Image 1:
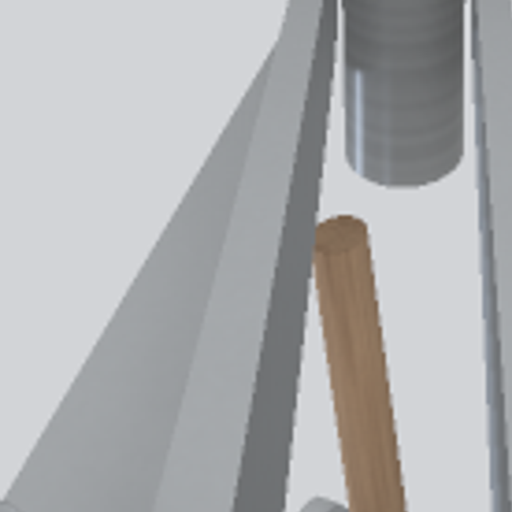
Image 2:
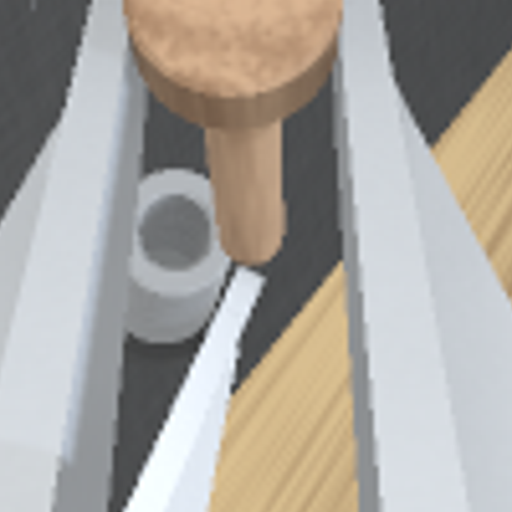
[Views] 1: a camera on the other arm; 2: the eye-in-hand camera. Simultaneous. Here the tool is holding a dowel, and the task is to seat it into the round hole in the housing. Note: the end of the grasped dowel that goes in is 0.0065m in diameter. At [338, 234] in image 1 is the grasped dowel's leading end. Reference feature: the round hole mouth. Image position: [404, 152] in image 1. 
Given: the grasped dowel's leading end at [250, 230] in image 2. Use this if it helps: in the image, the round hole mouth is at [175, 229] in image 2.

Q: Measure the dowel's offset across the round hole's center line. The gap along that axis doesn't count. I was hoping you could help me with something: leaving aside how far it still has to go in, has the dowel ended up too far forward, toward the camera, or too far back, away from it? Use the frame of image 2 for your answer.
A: forward
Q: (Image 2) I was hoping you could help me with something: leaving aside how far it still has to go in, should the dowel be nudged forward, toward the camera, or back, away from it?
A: back
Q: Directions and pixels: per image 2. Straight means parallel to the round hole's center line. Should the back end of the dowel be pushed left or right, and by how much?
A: Right, 7°
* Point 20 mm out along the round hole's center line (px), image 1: [405, 311]
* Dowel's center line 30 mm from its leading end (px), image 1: [372, 468]
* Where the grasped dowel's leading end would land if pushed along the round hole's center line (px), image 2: [240, 259]
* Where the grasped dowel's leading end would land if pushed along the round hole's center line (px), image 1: [336, 150]
